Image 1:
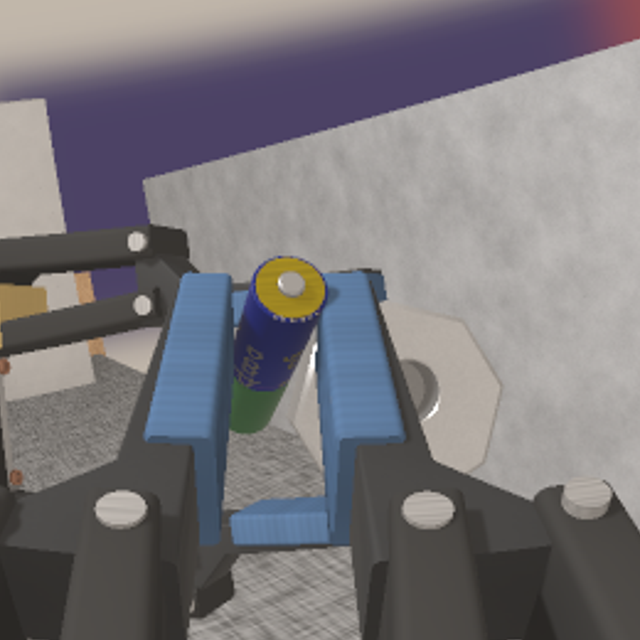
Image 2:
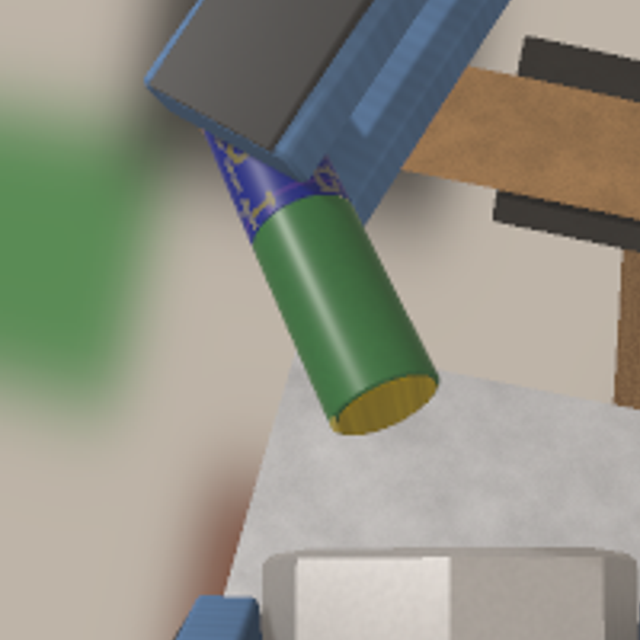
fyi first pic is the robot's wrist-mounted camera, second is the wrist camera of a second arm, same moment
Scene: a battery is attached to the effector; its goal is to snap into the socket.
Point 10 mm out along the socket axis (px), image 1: [420, 394]
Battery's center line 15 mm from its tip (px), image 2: [323, 271]
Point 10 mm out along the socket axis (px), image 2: [427, 472]
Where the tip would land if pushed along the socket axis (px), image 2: [386, 539]
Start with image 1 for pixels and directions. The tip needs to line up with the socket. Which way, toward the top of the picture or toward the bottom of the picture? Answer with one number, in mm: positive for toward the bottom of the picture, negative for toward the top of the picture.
-1.6
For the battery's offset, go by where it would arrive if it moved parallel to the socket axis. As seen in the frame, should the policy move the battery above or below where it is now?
Above
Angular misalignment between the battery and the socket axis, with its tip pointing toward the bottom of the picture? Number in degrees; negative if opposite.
26
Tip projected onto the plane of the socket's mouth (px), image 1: [242, 404]
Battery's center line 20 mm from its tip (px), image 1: [261, 362]
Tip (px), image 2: [387, 407]
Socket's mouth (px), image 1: [407, 392]
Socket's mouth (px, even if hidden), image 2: [427, 557]
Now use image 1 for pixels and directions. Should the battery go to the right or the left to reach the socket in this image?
The right
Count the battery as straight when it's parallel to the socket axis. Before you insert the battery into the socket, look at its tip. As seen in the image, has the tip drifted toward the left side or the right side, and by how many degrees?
The left side, 7 degrees
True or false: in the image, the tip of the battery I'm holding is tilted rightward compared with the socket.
False
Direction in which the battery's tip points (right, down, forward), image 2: [0.42, 0.81, -0.41]
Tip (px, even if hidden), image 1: [244, 408]
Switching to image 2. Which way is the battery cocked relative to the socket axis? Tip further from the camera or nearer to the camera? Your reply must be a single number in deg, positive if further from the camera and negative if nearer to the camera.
-12
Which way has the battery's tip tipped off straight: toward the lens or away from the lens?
Toward the lens, by 12°.
